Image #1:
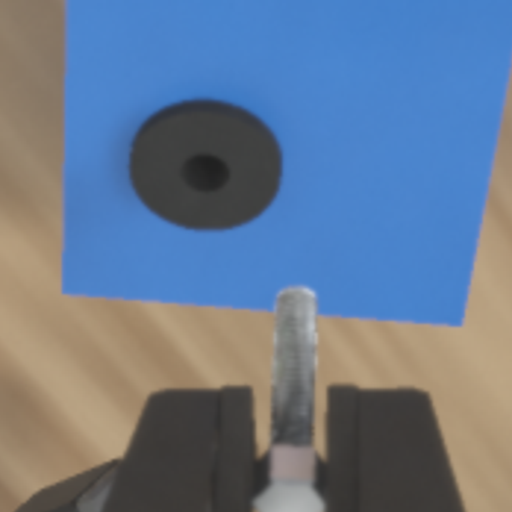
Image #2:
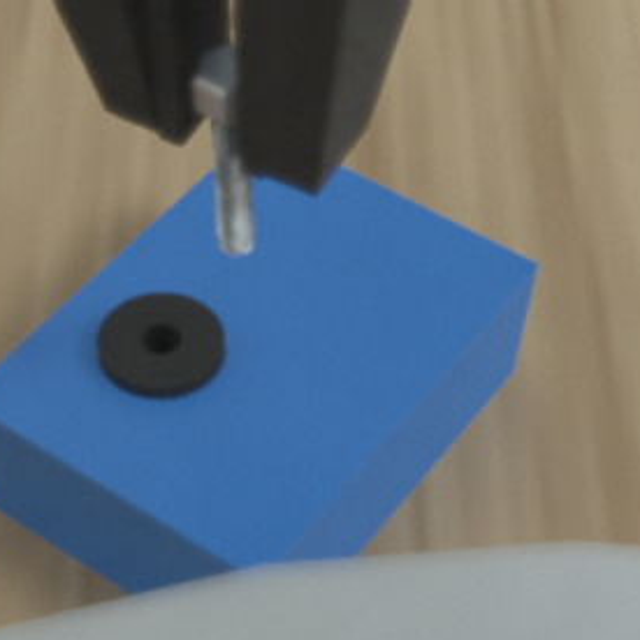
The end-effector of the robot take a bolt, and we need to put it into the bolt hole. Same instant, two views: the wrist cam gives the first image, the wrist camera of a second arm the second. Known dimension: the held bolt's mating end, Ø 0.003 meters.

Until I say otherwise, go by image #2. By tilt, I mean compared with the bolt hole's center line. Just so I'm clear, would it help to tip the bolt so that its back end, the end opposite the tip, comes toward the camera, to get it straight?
No
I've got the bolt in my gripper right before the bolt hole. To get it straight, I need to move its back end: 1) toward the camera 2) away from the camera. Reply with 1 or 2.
2
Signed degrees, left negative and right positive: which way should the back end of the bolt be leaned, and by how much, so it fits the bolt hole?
+2°
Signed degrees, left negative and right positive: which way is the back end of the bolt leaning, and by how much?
-2°
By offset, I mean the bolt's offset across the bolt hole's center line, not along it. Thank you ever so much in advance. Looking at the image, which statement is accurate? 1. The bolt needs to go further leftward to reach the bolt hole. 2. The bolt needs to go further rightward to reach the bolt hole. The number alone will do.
1
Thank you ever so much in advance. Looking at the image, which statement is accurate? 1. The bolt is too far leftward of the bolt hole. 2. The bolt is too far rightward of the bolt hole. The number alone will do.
2
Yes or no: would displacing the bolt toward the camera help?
No
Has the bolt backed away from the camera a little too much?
No
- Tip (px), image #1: (296, 299)
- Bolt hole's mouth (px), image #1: (205, 173)
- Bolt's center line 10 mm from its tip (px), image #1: (292, 407)
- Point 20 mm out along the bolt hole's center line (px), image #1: (185, 353)
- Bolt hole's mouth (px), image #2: (160, 338)
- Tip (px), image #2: (236, 242)
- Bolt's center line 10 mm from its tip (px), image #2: (232, 152)
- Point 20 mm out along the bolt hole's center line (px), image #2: (151, 169)
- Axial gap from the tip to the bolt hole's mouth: 15.2 mm
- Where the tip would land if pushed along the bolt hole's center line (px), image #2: (235, 366)
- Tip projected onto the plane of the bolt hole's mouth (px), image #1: (302, 167)
